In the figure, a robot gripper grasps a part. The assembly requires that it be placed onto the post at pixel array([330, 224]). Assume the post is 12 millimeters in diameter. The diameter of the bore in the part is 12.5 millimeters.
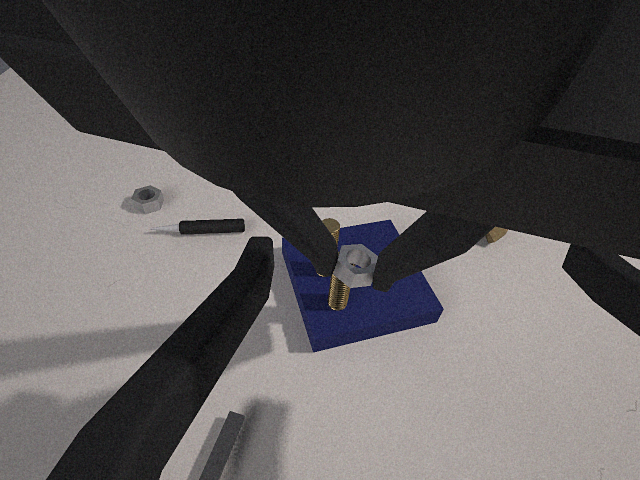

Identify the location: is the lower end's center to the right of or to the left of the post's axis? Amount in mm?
16 mm right

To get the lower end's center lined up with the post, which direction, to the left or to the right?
left

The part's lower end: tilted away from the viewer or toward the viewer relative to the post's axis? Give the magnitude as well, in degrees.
5 deg toward

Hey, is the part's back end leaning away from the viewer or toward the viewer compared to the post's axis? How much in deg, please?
5 deg away

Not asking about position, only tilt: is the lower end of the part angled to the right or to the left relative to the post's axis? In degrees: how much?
7 deg left

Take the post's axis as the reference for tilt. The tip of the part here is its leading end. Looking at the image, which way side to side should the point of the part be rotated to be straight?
Right

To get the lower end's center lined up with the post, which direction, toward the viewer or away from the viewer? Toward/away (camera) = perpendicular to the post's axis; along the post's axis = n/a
away
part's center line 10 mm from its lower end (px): (358, 258)
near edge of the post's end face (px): (328, 231)
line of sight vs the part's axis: 46 deg
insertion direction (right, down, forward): [-0.07, 0.69, 0.73]
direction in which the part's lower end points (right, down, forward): [-0.20, 0.72, 0.66]
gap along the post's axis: 2 mm
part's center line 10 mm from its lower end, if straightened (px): (355, 259)
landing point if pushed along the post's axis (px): (352, 274)
